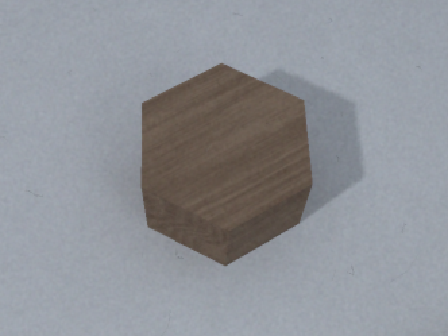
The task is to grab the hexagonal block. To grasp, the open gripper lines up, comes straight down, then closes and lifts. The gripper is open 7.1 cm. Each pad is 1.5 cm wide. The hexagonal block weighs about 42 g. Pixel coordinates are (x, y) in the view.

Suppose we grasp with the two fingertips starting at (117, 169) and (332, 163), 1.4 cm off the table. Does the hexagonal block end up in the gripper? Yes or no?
Yes
